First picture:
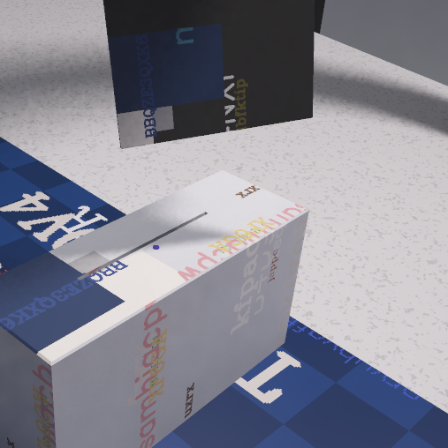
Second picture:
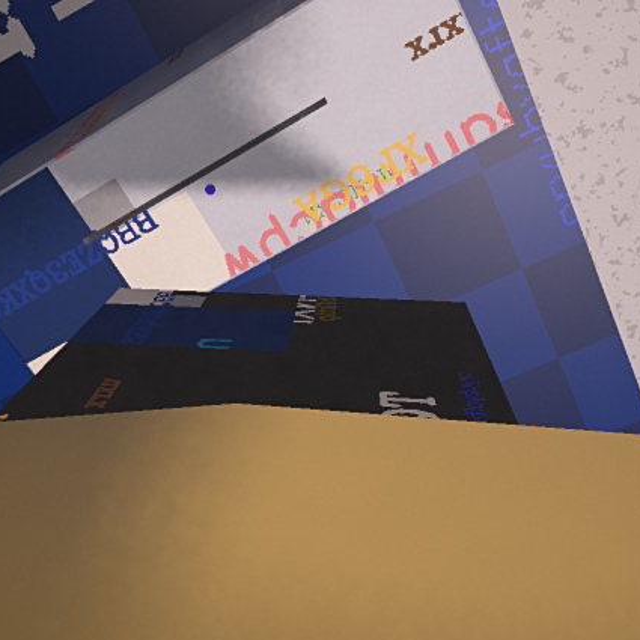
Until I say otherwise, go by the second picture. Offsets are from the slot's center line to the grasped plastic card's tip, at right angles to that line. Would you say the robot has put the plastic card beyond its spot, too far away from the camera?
Yes
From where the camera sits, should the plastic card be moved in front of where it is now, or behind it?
in front
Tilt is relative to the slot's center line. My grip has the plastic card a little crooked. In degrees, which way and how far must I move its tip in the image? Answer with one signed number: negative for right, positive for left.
6°
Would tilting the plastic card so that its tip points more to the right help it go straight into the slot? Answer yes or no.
no
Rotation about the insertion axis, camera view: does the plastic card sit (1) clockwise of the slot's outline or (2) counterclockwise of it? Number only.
1
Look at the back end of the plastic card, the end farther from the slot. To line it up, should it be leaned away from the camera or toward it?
Away
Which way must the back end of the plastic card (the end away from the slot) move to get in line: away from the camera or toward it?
Away from the camera
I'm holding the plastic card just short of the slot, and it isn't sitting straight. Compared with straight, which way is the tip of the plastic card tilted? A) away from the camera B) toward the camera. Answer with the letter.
A
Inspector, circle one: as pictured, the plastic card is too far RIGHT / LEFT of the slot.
Right
